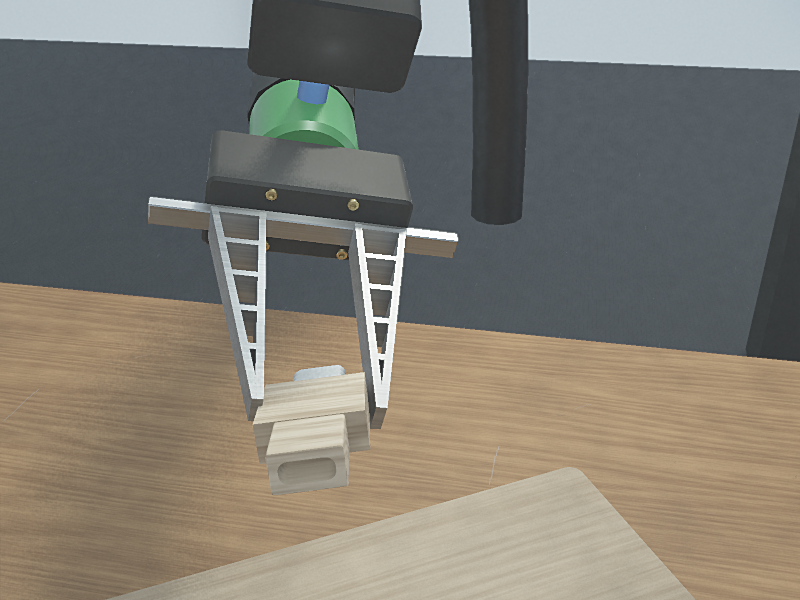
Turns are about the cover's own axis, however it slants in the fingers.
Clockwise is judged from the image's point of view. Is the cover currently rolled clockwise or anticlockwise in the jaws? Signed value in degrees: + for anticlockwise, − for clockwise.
+15.5
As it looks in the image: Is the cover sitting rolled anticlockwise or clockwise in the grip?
Anticlockwise
